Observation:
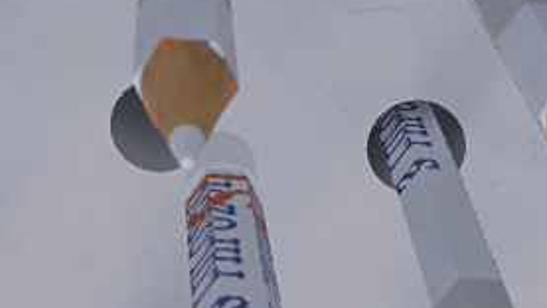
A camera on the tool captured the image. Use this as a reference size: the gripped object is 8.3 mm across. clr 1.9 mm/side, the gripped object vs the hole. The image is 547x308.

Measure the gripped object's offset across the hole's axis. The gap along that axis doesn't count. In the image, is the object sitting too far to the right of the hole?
Yes
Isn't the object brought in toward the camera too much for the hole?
Yes
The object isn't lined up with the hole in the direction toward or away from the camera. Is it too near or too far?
Too near
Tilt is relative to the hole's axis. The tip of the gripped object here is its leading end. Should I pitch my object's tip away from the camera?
No.
